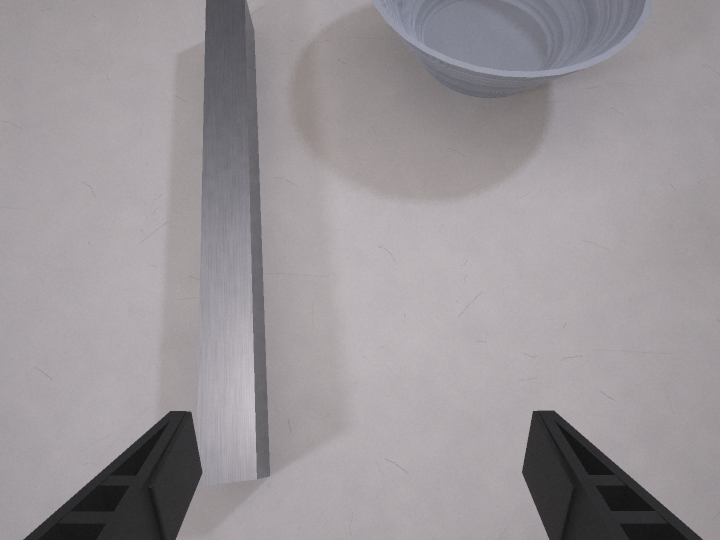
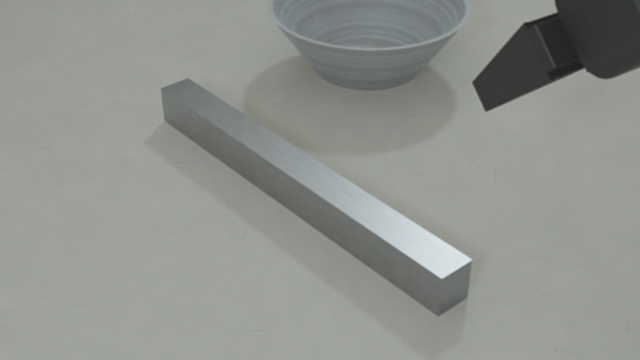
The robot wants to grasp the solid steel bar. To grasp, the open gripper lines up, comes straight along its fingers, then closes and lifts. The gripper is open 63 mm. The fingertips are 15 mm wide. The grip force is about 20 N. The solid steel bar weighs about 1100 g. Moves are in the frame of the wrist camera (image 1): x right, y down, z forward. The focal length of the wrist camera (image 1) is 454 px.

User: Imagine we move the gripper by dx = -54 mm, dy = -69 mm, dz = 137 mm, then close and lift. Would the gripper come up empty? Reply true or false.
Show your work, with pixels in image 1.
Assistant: Open fingertips: (187, 197) and (315, 196)
Their height above the table: 13 mm
Way in: clear.
The fingers overlap it by 25 mm from their tips.
Width at the pads: 24 mm
Once gripped, the pads press on it about 5° from head-on.
Weight: about 1100 g
Center of mass: (232, 197)
The pads can hold that.
Answer: false
